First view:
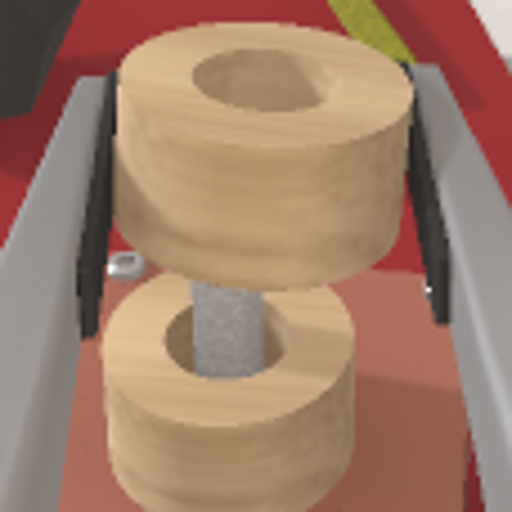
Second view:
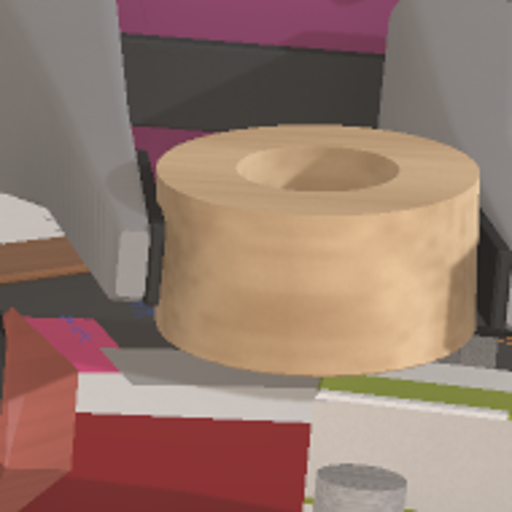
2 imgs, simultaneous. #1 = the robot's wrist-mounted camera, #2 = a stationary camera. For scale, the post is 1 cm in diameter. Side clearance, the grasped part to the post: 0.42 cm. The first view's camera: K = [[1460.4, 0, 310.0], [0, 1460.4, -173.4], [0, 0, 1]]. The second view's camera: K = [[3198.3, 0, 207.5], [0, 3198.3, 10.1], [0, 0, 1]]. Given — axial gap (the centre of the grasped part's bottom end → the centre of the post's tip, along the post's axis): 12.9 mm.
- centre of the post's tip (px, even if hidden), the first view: [223, 222]
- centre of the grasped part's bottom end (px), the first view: [256, 212]
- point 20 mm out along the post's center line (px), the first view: [218, 97]
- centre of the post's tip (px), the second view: [361, 477]
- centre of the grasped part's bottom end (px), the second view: [315, 323]
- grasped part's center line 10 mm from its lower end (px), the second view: [316, 239]
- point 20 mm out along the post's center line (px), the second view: [380, 299]
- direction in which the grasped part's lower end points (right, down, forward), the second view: [-0.01, 0.97, 0.23]
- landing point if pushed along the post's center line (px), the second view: [304, 432]
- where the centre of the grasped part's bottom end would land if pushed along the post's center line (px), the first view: [259, 296]
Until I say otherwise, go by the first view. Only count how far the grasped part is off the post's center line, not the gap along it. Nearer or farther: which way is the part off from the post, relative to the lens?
Nearer
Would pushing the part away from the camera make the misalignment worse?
No
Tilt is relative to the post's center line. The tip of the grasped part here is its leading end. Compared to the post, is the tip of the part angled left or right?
Left.
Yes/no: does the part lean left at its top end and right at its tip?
no
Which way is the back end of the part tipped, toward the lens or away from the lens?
Away from the lens
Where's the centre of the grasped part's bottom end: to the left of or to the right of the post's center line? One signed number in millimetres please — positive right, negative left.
4.4
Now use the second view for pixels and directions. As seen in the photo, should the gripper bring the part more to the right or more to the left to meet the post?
It should bring it more to the right.
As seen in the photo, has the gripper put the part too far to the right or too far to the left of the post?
It has put it too far to the left.
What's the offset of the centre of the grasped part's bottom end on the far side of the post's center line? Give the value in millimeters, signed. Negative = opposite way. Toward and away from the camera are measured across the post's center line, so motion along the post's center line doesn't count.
15.8
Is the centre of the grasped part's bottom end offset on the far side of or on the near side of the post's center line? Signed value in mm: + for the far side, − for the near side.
15.8
